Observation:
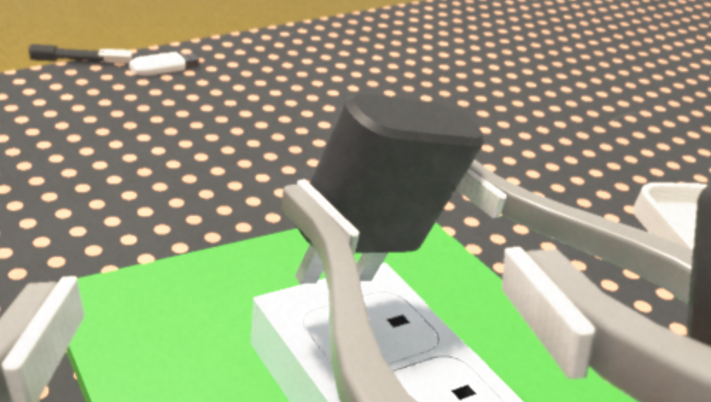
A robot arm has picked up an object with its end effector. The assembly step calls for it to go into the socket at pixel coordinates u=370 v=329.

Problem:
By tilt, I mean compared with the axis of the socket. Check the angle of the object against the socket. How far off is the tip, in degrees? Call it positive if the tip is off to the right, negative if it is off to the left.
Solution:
-15°

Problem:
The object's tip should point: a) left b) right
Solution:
b

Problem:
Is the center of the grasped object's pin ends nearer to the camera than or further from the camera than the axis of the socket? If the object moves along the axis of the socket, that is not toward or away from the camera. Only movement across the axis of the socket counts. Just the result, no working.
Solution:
Further

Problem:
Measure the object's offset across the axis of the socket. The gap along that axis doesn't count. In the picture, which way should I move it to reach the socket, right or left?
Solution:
right

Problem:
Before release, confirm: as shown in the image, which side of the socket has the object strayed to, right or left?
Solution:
Left

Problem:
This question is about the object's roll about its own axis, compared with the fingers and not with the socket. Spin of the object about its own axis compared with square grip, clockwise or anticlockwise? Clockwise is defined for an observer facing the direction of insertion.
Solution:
Clockwise
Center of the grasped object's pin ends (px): [333, 279]
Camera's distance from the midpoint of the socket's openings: 22.9 cm
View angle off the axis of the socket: 49 degrees
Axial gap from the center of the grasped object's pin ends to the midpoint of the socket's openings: 14.5 mm
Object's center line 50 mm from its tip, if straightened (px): [357, 134]
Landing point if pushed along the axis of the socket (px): [328, 314]
